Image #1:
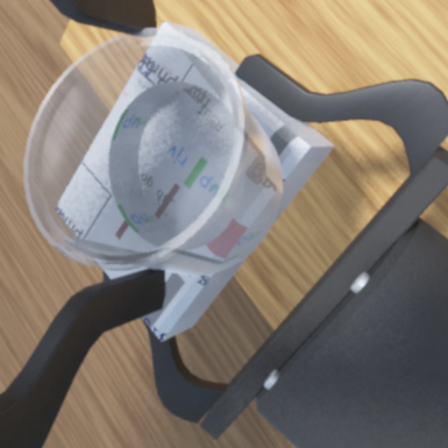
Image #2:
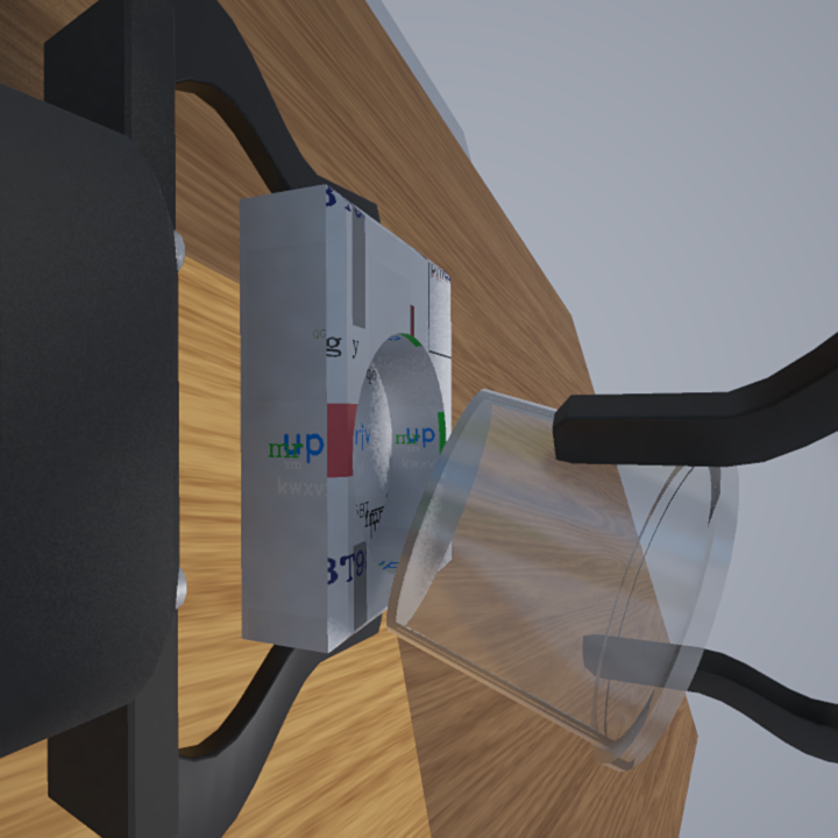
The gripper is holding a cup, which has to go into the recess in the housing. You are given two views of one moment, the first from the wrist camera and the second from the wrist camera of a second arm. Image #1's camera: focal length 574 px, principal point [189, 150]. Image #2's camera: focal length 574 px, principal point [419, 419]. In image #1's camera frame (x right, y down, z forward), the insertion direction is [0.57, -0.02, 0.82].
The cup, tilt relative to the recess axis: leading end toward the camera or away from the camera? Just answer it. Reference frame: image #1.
Away
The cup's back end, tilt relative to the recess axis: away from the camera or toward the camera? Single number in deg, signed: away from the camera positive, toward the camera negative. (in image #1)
-10
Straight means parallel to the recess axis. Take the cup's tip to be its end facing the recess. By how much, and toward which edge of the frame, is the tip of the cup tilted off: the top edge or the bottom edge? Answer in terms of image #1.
19° toward the bottom edge
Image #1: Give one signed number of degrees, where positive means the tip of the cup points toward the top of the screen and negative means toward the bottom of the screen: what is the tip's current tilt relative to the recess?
-19
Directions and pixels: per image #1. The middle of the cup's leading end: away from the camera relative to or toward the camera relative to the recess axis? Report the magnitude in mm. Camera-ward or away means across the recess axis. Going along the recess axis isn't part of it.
Toward, 16.2 mm
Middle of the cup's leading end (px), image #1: [200, 189]
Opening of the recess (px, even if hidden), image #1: [171, 166]
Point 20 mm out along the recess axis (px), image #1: [119, 170]
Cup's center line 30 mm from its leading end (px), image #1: [132, 146]
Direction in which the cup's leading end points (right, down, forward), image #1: [0.42, 0.32, 0.85]
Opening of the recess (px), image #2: [408, 452]
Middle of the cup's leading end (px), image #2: [442, 508]
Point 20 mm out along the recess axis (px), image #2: [516, 454]
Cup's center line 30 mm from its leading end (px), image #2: [642, 590]
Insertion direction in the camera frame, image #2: [-0.93, 0.00, 0.36]
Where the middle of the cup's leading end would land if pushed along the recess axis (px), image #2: [371, 504]
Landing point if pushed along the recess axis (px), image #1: [227, 185]
